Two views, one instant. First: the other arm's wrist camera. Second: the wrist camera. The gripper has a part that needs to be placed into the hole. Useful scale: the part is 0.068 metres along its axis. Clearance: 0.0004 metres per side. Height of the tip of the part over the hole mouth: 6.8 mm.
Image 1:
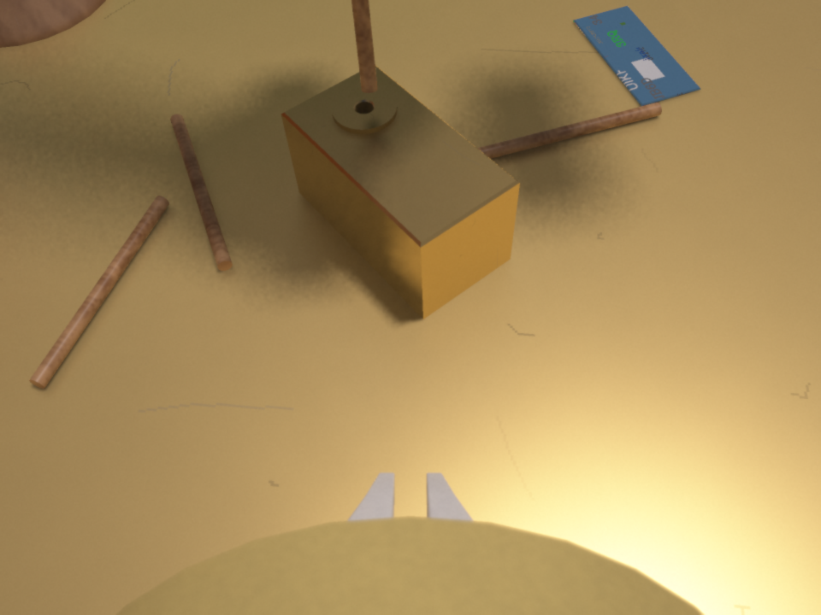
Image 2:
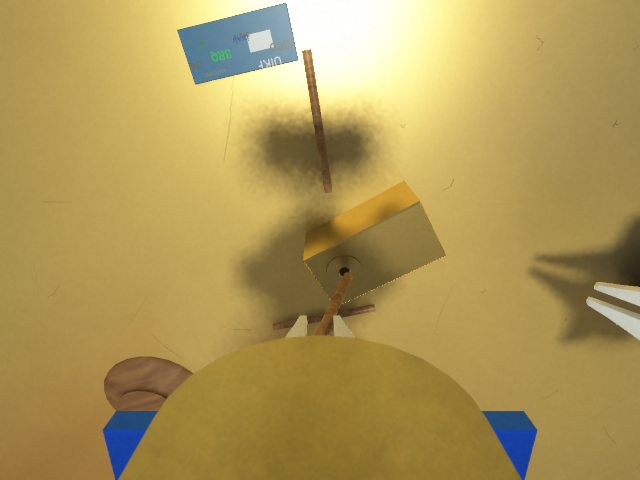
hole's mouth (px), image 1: (364, 106)
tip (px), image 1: (369, 89)
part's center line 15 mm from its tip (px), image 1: (363, 33)
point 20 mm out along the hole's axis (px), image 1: (357, 46)
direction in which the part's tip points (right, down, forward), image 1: [0.07, 0.78, 0.62]
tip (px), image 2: (348, 276)
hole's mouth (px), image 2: (344, 272)
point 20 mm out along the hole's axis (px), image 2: (347, 295)
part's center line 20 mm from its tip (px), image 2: (337, 299)
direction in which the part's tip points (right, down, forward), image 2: [0.31, -0.41, 0.86]
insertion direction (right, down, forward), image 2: [0.00, -0.44, 0.90]
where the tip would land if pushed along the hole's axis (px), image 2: (347, 268)
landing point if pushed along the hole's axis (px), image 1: (371, 109)
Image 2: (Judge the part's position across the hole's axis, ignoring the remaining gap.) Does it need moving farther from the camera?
Yes.
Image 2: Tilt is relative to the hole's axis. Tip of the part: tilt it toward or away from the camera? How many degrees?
Toward, 3°
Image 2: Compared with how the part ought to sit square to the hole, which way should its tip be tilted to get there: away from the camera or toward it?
Toward it
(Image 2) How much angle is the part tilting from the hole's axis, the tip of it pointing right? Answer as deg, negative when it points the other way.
18
